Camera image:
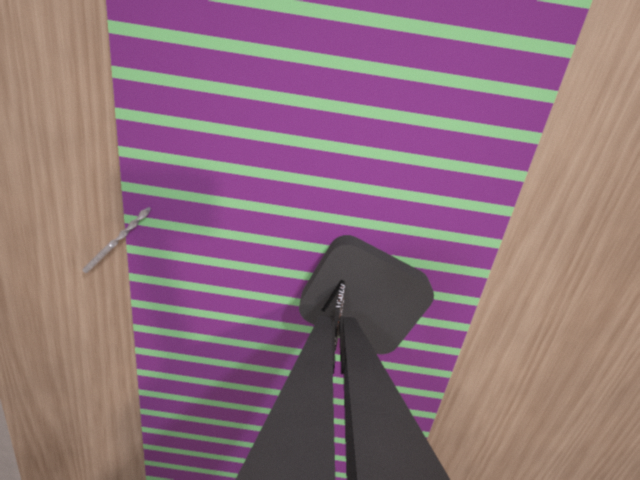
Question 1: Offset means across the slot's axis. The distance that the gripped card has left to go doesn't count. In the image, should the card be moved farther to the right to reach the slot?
No
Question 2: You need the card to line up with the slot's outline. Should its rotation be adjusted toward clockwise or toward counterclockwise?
It should be adjusted toward clockwise.
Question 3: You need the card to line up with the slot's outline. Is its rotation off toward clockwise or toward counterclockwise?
It's off toward counterclockwise.
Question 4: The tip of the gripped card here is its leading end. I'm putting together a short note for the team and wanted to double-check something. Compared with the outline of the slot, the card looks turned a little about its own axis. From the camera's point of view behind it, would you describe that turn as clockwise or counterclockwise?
Counterclockwise
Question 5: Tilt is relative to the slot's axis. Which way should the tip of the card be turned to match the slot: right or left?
Left
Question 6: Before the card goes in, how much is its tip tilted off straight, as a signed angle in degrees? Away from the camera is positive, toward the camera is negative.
+4°
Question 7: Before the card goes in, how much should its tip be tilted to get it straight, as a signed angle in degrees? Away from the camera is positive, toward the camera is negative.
-4°
